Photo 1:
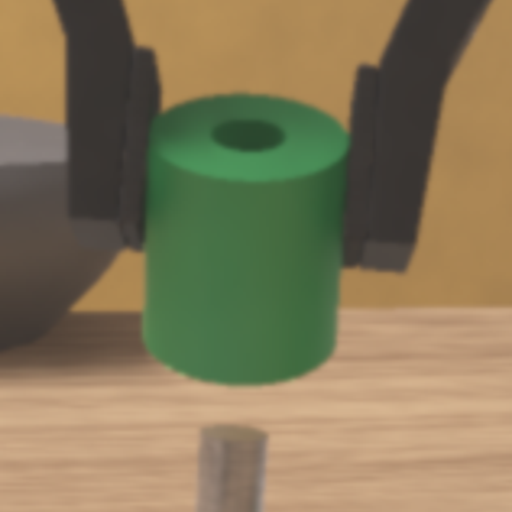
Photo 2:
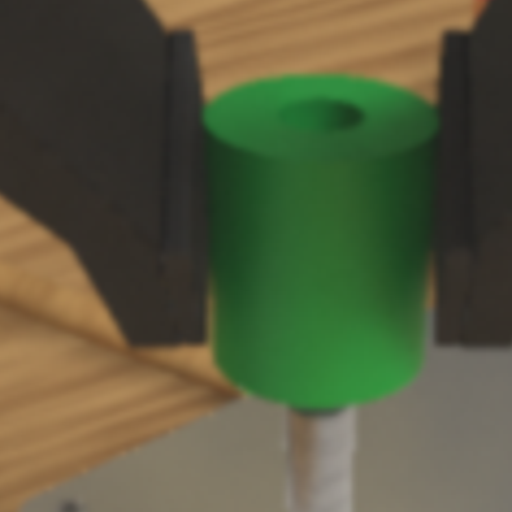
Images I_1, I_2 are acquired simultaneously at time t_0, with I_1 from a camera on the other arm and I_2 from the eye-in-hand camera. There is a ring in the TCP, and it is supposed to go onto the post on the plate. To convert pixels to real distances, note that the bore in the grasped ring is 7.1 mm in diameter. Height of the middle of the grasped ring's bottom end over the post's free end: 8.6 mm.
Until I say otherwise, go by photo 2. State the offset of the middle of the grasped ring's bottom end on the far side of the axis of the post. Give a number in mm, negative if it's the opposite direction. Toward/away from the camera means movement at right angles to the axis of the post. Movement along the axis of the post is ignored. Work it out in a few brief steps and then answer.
Photo 2: bottom at (318, 354), post at (318, 392)
Photo 1: bottom at (240, 338), post at (234, 432)
Let g be the gap along the axis, d the offset away from photo 2's camera, and s the offset to the right in photo 2
s ≈ 0.0 mm
In photo 2 it looks 3.3 mm out along the axis: 0.64 g + 0.77 d = 3.3
In photo 1 it looks 9.1 mm out along the axis: 0.98 g - 0.22 d = 9.1
Solving: g = 8.6 mm, d = -2.9 mm
Answer: -2.9

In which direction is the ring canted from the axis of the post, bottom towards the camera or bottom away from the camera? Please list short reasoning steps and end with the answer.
If it were straight, the ring would be seen about 41° from end-on
It's seen about 61° from end-on
Its upper end leans 61 - 41 = 20° away from the camera, so its bottom points towards the camera
Answer: towards

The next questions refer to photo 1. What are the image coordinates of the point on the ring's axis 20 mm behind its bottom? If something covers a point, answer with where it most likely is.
(247, 152)

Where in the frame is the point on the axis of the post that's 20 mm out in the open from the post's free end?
(247, 226)

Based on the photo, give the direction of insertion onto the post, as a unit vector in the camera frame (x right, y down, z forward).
[-0.06, 1.00, 0.06]

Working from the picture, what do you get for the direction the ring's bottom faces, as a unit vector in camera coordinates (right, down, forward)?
[-0.04, 0.92, 0.38]

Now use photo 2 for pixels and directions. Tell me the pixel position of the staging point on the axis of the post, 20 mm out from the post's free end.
(317, 237)

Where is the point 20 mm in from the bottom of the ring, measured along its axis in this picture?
(321, 136)

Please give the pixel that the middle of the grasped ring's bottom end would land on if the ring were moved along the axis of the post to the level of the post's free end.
(318, 416)

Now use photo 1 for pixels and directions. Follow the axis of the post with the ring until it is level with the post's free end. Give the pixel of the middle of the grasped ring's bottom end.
(234, 426)

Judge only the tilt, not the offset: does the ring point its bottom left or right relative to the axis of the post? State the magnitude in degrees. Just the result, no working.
right, 1°
